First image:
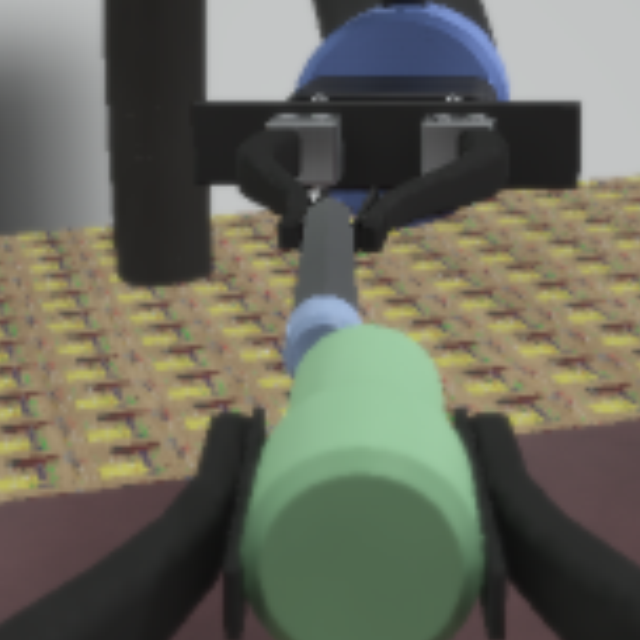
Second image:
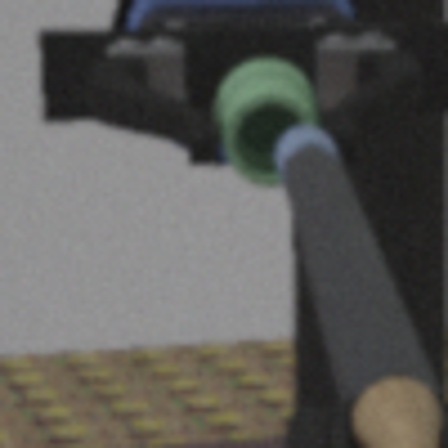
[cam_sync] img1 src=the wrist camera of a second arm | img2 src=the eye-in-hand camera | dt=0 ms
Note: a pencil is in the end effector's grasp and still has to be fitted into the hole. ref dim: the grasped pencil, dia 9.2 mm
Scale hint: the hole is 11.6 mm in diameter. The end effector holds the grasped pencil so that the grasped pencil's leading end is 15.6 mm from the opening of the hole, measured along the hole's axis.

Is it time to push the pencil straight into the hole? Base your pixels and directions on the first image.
Not yet. Swing the pencil's rear end 3° toward the viewer, pivoting on its leading end. Move the pencil 4.8 mm to the right. Then push it straight in.
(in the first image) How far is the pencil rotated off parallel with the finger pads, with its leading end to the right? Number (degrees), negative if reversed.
6
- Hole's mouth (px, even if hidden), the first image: (366, 397)
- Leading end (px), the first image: (324, 356)
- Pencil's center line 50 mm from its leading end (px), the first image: (326, 281)
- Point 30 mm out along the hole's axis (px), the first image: (369, 325)
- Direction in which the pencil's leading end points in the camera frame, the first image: [-0.02, 0.17, -0.98]
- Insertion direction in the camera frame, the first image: [-0.05, 0.23, -0.97]
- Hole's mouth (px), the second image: (271, 141)
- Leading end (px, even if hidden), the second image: (305, 154)
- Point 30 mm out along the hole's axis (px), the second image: (276, 170)
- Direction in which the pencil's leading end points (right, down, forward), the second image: [-0.07, -0.27, 0.96]
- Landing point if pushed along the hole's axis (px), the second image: (301, 140)
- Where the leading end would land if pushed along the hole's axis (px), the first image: (318, 397)
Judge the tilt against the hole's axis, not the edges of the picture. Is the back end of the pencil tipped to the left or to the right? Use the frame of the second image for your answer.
right
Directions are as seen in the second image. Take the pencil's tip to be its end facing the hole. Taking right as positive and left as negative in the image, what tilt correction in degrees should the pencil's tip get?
2°
